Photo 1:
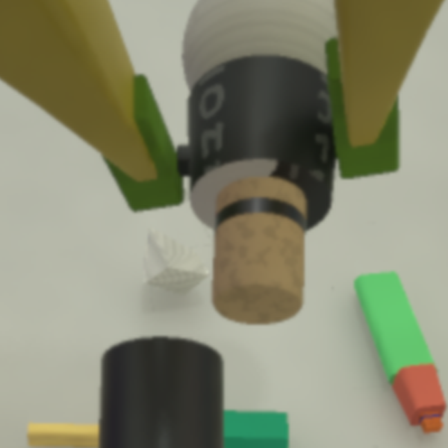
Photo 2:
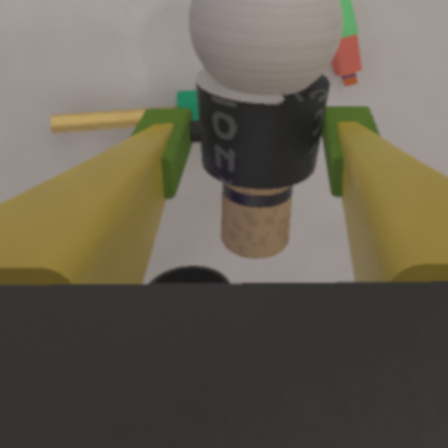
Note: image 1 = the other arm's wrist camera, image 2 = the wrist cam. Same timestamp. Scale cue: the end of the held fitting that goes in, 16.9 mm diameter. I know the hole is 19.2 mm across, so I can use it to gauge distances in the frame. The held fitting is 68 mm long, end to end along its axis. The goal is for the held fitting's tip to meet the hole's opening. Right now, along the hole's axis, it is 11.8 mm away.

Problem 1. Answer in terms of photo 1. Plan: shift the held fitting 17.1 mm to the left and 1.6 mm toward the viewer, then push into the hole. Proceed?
Not yet. Swing the held fitting's tail end 3° to the left, pivoting on its tip. Then make that move, and guide it straight in.
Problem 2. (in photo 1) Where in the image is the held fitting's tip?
(257,305)
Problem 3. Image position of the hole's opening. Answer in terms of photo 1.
(162,362)
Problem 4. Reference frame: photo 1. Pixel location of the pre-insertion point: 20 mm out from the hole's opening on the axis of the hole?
(163,262)
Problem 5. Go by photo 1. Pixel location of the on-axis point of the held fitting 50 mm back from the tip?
(264,75)
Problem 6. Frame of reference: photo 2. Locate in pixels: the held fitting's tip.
(254,239)
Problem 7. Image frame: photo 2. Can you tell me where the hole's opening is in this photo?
(187,292)
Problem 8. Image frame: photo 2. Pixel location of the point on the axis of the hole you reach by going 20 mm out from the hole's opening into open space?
(184,221)
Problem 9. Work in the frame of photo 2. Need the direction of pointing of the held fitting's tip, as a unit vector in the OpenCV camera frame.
[-0.05, 0.95, 0.32]
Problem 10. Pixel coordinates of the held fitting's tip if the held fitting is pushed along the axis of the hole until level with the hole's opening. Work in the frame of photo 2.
(255,279)
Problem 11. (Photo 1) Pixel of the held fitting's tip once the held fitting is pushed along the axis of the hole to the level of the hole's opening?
(258,365)
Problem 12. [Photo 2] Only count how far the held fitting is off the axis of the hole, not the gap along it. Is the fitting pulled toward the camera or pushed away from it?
pushed
